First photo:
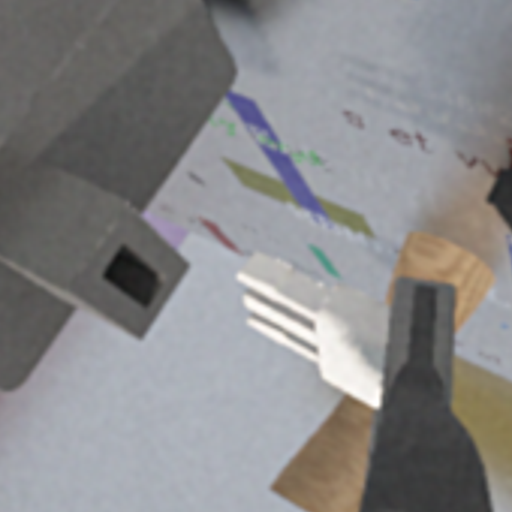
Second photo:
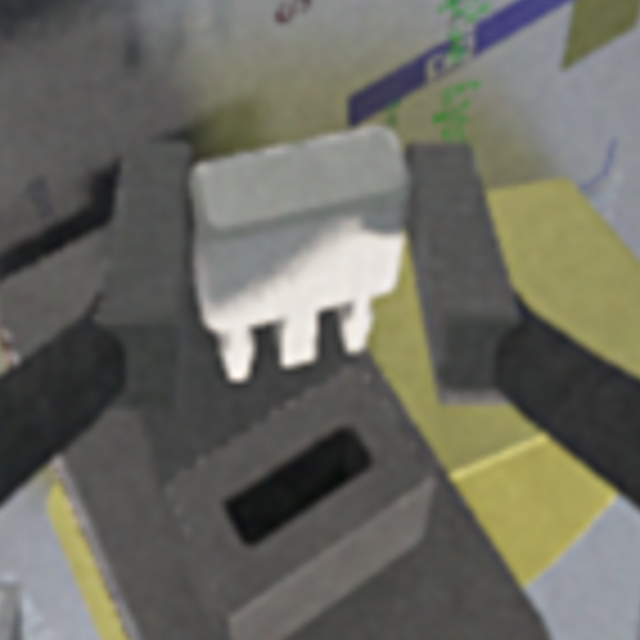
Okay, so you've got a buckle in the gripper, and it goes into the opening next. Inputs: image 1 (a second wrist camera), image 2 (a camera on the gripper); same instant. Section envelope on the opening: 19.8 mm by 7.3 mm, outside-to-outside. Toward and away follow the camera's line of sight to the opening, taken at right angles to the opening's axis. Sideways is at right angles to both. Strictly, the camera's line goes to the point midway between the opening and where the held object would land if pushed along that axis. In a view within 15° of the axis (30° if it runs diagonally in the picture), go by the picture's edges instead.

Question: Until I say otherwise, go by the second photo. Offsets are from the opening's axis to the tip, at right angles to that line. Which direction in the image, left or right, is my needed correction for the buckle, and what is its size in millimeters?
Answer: Right, 1.2 mm
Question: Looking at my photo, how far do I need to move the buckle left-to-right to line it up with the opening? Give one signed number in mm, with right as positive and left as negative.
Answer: +1.2 mm
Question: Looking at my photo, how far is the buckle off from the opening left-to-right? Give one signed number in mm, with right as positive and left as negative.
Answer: -1.2 mm
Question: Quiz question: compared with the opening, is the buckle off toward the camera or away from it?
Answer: Away from it
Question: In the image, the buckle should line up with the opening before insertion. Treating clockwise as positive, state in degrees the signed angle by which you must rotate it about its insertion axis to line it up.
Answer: -17°
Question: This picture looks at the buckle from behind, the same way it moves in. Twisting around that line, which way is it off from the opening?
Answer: Clockwise.
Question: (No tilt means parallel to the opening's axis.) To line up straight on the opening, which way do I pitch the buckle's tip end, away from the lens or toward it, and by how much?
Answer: Toward the lens, 2°
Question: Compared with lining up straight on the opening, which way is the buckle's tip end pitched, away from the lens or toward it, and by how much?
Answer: Away from the lens, 2°
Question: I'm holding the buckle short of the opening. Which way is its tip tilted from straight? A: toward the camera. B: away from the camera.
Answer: B
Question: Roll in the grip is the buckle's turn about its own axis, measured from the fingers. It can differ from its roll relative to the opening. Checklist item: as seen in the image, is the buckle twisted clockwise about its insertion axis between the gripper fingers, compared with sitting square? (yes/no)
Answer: No
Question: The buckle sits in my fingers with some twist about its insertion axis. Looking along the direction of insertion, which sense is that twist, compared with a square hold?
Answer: Counterclockwise
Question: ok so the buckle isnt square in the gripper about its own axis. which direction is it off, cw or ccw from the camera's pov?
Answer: ccw
